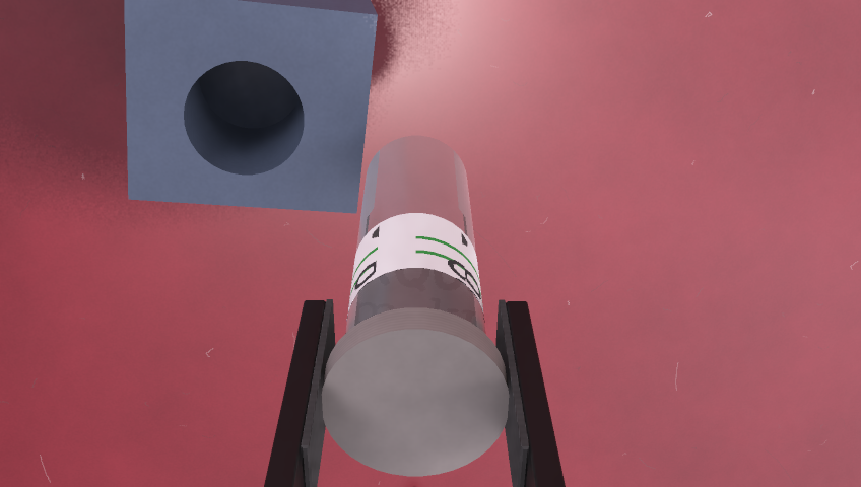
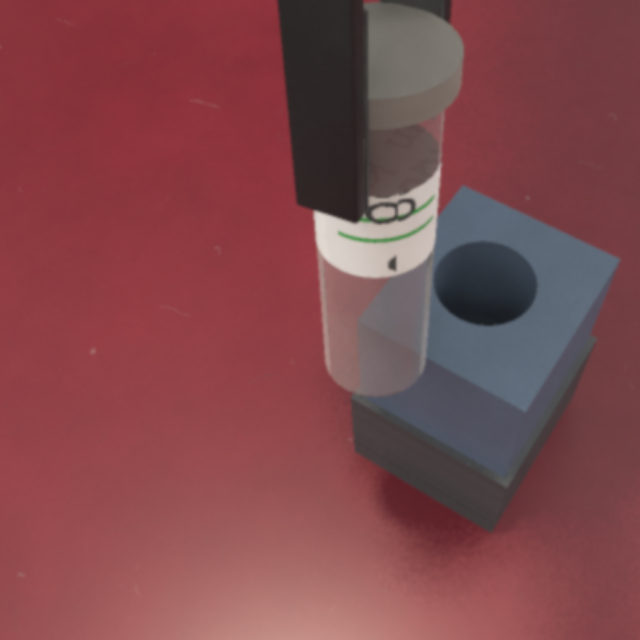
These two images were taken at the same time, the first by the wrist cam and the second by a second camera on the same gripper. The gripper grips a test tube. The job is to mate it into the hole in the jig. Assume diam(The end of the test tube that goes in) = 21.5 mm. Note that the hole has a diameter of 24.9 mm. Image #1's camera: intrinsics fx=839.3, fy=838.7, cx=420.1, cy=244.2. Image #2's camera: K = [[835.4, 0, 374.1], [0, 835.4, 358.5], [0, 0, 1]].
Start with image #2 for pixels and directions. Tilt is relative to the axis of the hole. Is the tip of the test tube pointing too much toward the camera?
Yes
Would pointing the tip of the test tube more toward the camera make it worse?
Yes
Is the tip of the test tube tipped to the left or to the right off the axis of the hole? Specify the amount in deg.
right, 1°
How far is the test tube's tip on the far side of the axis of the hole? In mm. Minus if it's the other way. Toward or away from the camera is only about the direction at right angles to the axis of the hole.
-29.4
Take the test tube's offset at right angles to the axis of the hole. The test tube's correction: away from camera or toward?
Away from the camera.
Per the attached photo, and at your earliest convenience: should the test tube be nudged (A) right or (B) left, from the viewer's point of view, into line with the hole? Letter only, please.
A
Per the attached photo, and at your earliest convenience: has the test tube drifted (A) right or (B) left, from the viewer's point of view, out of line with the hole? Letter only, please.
B
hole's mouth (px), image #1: [244, 119]
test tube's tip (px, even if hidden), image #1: [416, 181]
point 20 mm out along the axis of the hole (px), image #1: [239, 151]
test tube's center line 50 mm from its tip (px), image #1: [415, 312]
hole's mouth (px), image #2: [485, 282]
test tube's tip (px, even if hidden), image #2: [375, 359]
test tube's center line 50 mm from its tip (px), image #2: [375, 173]
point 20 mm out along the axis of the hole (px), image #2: [495, 229]
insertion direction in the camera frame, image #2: [0.01, 0.51, 0.86]
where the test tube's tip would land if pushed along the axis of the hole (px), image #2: [375, 379]
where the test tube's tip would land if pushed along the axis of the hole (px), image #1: [411, 166]
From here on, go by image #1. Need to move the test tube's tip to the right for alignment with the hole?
no
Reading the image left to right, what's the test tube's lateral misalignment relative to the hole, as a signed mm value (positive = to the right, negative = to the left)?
+34.3 mm
